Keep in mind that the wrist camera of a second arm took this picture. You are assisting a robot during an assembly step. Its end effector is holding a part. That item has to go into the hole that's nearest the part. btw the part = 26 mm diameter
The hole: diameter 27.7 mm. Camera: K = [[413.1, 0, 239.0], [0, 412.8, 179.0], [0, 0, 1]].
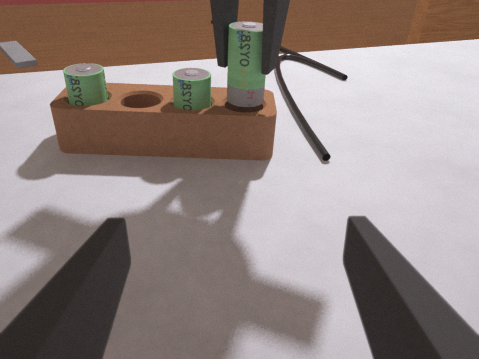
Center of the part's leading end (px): (245, 100)
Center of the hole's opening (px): (244, 103)
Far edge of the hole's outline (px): (244, 95)
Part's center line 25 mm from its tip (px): (247, 64)
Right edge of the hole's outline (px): (263, 104)
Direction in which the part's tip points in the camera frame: [-0.05, 0.83, 0.55]
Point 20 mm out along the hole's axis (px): (245, 75)
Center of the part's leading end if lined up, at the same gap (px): (244, 100)
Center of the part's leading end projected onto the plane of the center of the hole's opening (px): (245, 102)
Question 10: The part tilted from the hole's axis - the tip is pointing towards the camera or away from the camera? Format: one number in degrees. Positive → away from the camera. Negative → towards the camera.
0
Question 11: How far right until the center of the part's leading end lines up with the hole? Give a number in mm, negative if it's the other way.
-0.7
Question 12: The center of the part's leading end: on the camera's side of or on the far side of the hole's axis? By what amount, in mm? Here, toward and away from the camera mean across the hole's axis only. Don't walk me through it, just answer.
0.3 mm to the far side
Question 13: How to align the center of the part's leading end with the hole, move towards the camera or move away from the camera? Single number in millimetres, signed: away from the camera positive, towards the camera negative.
-0.3
